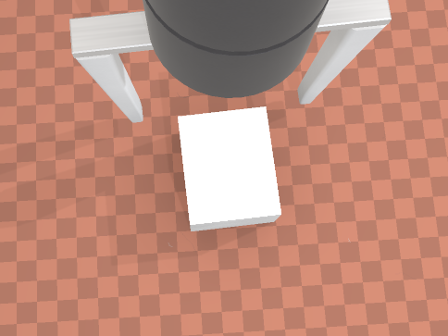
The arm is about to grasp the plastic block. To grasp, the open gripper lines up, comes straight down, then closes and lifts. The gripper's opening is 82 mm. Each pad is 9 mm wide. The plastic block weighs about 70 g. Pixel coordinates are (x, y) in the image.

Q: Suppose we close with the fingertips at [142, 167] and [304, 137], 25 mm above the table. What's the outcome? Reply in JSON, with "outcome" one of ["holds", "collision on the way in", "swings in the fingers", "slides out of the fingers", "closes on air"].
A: {"outcome": "holds"}
